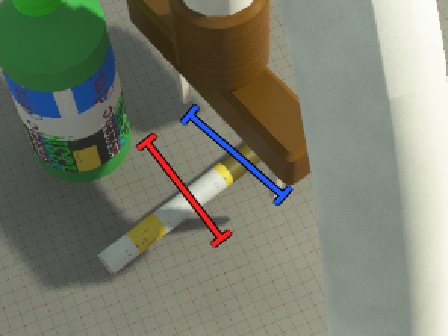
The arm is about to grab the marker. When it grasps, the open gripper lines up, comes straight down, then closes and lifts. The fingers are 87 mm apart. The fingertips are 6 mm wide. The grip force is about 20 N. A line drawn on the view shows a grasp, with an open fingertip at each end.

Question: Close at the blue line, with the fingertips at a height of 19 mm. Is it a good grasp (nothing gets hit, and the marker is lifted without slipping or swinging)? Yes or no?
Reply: No
